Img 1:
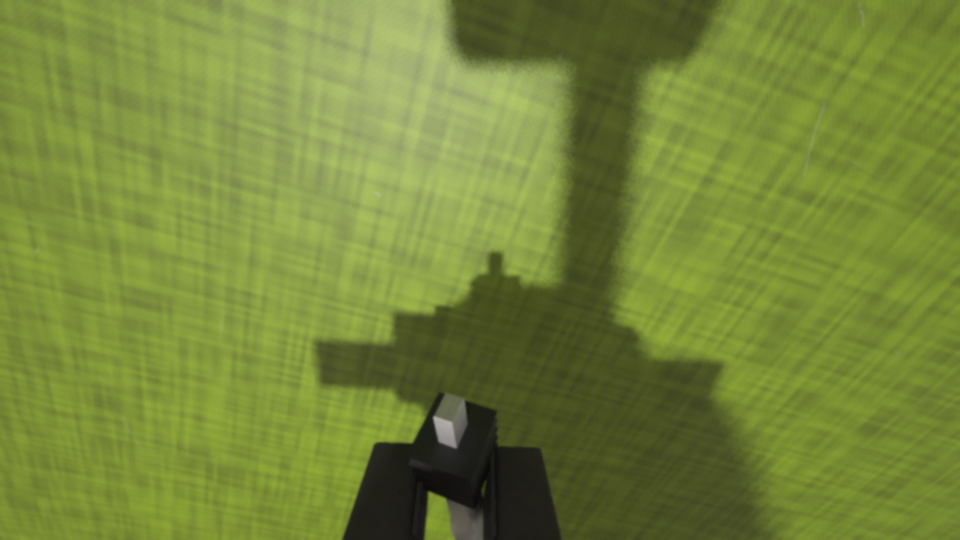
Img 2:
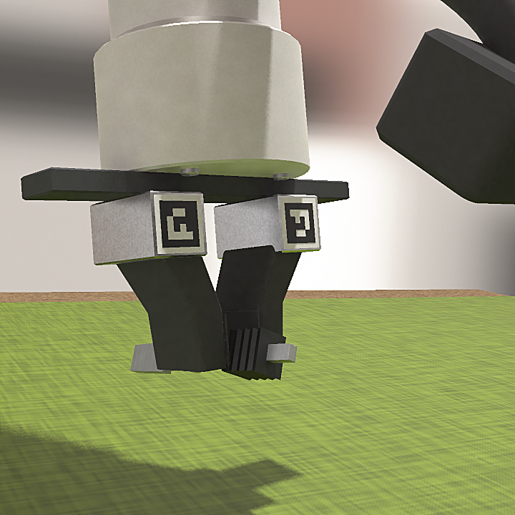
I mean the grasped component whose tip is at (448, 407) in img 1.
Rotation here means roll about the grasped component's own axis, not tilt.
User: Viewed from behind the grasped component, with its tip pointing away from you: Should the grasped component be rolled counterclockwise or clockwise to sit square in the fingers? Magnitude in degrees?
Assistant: clockwise, 21°
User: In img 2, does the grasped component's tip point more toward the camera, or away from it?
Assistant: toward
